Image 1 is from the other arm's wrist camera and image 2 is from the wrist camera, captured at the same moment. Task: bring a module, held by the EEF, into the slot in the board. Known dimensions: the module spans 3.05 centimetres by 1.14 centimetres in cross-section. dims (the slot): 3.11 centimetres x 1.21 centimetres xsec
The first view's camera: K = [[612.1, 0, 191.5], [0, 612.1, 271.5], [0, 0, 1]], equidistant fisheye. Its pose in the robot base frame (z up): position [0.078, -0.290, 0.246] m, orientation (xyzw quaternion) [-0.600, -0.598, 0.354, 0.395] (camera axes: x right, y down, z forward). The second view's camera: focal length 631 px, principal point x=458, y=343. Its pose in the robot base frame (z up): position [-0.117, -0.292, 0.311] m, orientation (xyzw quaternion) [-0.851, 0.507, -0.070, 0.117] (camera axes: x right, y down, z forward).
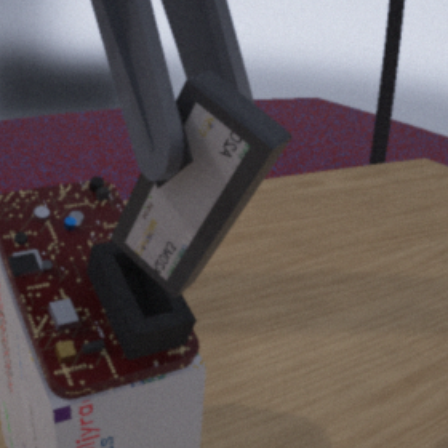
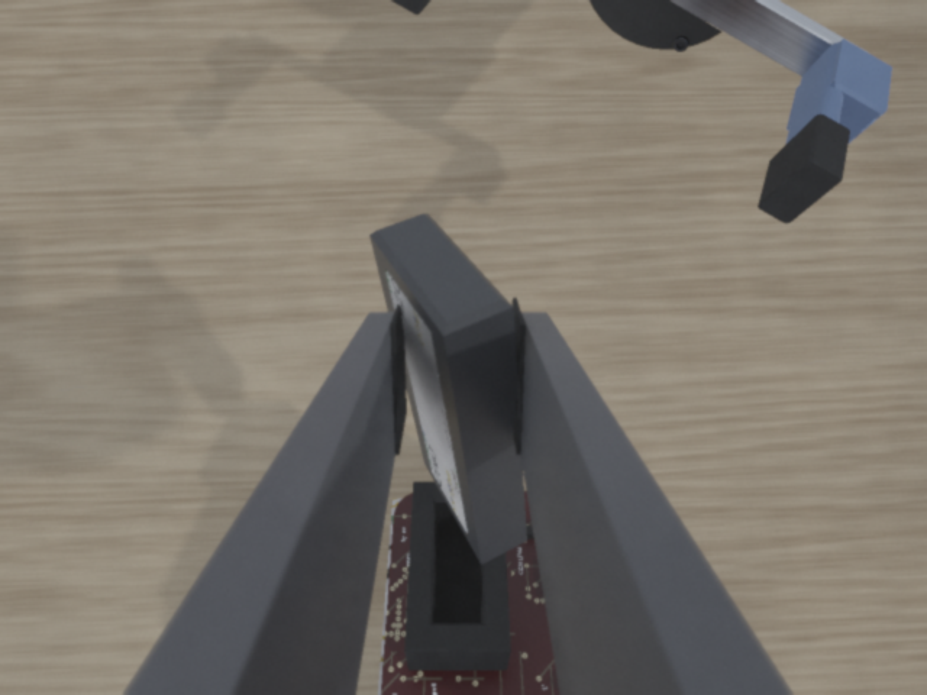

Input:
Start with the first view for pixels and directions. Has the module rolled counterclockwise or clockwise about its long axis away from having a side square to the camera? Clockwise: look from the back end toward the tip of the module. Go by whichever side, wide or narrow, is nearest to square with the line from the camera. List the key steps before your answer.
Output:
Across its tip, its midline runs from x=121, y=236 to x=181, y=290
Square to the camera, that would run from x=115, y=242 to x=186, y=282
So it's rolled about 18° clockwise
=> clockwise

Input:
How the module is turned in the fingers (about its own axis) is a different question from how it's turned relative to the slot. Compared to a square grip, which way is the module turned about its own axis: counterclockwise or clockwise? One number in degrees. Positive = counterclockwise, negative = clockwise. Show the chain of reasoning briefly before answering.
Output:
Across its tip, its midline runs from x=121, y=236 to x=181, y=290
Square in the fingers, that would run from x=136, y=231 to x=167, y=296
So it's rolled about 26° counterclockwise
=> 26

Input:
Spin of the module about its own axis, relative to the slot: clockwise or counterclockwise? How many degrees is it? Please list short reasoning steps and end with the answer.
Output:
Across its tip, its midline runs from x=121, y=236 to x=181, y=290
Matched to the slot, that would run from x=136, y=231 to x=166, y=296
So it's rolled about 27° counterclockwise
=> 27° counterclockwise

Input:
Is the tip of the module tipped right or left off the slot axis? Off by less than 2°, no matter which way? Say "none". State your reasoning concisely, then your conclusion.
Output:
Tip at x=151, y=262
50 mm back along its center line: x=210, y=158
If it were straight, that would be at x=188, y=149
The difference has a component of 23.7 px right
At about 3.48 px/mm, that's 23.7 / 3.48 = 6.8 mm
Its back end leans asin(6.8 / 50) = 8° that way, so its tip points left
=> left

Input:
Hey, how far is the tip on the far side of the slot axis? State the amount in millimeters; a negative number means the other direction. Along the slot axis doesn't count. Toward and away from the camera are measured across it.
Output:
-6.9

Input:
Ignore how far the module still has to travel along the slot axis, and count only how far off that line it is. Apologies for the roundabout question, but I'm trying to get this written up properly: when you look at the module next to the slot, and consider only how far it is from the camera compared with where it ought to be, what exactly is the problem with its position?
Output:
It's too close to the camera
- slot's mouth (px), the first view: x=143, y=280
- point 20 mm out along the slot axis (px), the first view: x=154, y=244
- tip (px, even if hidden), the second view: x=473, y=502
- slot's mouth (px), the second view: x=457, y=558
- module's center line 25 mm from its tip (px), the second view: x=462, y=437
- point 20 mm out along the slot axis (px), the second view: x=457, y=522
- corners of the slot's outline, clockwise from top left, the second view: x=435, y=501, x=480, y=501, x=483, y=622, x=432, y=622
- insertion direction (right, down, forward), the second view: [0.00, 0.66, 0.75]
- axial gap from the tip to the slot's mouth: 18.2 mm
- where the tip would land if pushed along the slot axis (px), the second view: x=471, y=535
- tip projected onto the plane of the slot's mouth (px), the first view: x=140, y=295
